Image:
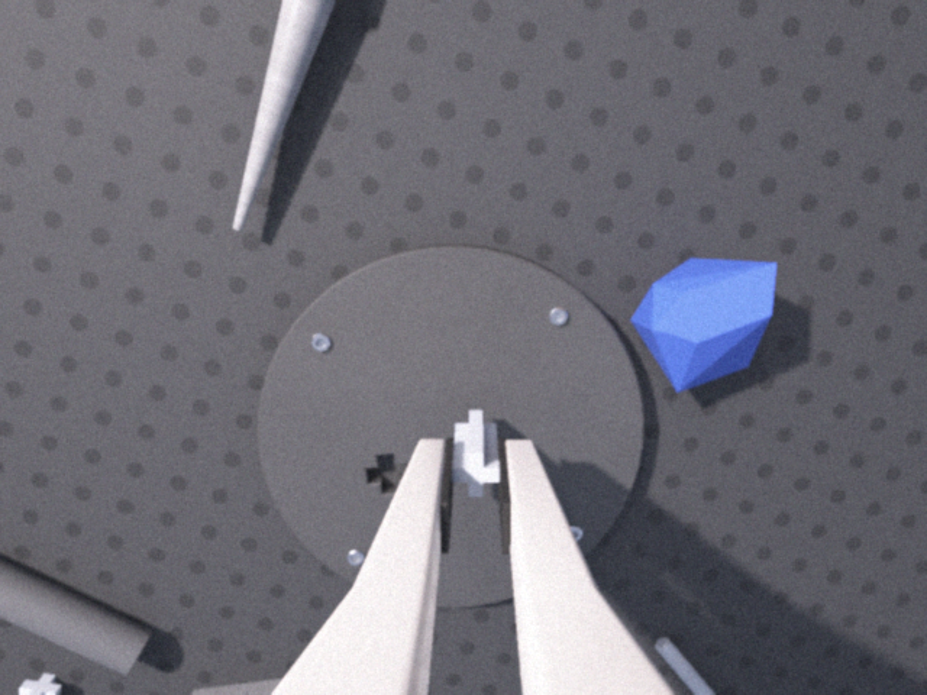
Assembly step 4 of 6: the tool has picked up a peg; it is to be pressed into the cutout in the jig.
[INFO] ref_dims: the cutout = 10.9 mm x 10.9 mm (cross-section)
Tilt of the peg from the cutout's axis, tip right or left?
right
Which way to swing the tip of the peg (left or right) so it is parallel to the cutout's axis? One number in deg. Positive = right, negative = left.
-3
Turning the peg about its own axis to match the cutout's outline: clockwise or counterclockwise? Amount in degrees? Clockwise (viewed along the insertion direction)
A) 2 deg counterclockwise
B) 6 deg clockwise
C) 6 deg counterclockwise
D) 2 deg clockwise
C
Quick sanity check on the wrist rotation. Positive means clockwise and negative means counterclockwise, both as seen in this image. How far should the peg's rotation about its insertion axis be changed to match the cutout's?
-6°
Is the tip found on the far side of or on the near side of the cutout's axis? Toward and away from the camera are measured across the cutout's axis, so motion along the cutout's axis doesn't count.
near side
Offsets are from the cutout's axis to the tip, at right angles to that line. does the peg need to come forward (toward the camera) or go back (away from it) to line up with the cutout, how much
back, 15.9 mm
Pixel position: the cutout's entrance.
(388, 474)
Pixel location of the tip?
(475, 429)
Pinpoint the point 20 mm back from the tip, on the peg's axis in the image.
(475, 465)
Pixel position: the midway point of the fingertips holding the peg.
(475, 458)
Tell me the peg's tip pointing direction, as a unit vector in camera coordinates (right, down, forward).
[0.02, -0.26, 0.96]
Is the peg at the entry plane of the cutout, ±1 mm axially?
no
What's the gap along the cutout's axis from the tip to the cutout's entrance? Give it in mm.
7.7 mm
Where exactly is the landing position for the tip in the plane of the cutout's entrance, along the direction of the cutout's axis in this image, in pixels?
(474, 417)
